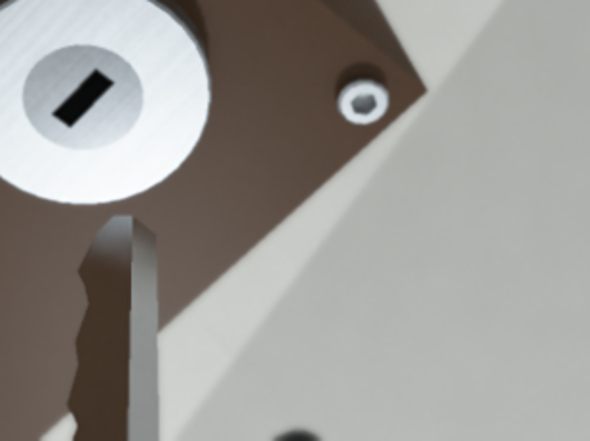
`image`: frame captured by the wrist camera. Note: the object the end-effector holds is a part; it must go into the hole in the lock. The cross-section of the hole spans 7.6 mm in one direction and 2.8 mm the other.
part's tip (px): [115, 233]
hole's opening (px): [82, 98]
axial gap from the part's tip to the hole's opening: 24.9 mm
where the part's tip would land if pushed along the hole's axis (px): [113, 79]
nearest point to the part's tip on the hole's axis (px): [77, 256]
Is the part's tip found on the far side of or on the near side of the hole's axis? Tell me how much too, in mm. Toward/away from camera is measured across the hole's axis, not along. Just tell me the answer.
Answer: 2.5 mm to the near side
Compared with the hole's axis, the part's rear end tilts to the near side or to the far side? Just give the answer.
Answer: near side
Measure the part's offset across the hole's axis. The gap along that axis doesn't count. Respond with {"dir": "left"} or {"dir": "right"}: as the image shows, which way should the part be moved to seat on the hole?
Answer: {"dir": "left"}
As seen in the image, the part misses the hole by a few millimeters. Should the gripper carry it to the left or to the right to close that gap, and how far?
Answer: To the left, 3.3 mm
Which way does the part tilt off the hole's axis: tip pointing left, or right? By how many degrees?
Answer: 2° right
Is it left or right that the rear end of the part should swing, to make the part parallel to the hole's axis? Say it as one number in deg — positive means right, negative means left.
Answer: +2
